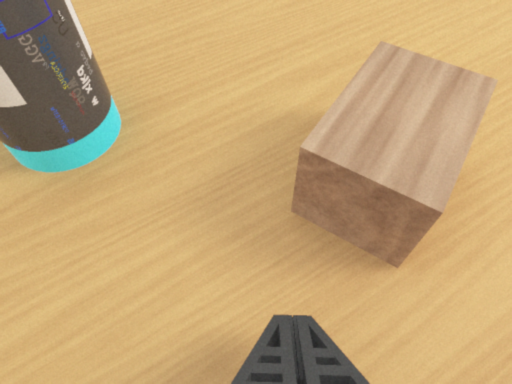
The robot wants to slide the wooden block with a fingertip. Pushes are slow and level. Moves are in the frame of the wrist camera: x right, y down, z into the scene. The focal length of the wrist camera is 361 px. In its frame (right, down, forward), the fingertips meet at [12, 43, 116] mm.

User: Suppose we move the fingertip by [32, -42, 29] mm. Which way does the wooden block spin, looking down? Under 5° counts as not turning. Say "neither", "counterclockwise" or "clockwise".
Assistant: neither
